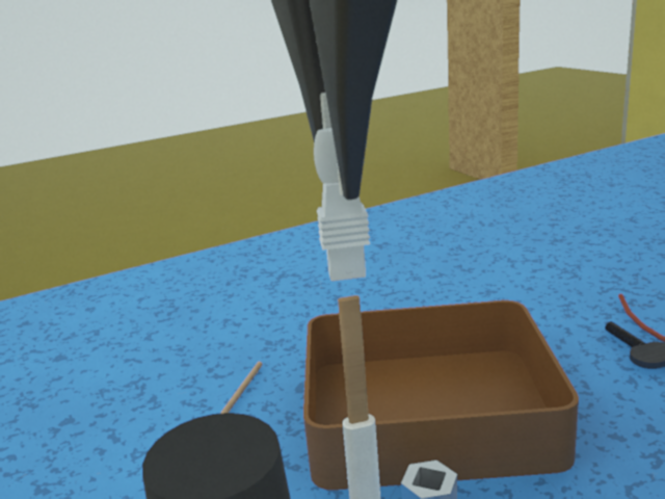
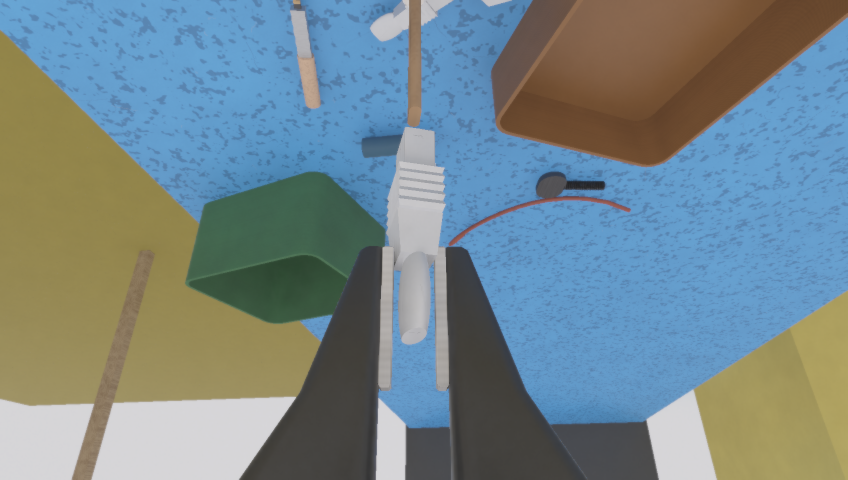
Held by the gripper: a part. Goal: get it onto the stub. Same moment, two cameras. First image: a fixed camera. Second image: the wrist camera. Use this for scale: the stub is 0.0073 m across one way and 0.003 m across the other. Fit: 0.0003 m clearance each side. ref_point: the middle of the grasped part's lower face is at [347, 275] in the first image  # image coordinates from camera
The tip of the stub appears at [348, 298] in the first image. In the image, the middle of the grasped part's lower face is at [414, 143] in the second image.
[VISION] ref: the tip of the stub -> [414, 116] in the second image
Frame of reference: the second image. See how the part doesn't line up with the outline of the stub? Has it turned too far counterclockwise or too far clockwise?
clockwise

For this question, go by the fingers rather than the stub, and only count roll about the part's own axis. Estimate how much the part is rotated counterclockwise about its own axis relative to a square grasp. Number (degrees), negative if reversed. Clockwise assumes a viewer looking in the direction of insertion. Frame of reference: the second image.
-12.5
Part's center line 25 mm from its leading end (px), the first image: [341, 201]
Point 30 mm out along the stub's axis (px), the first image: [341, 211]
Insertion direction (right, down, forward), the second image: [-0.01, -0.88, 0.48]
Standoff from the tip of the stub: 8 mm
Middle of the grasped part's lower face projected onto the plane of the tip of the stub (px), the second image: [414, 117]
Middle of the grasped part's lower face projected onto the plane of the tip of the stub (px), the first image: [349, 298]
